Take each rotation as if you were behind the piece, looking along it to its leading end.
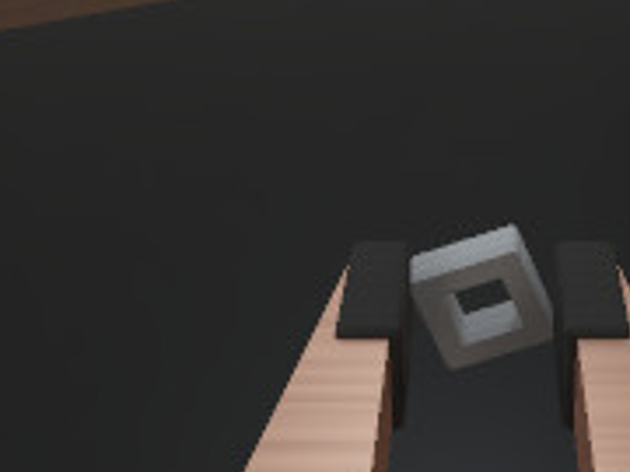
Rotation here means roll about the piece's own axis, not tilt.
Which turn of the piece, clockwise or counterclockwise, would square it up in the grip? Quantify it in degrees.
21.1° clockwise
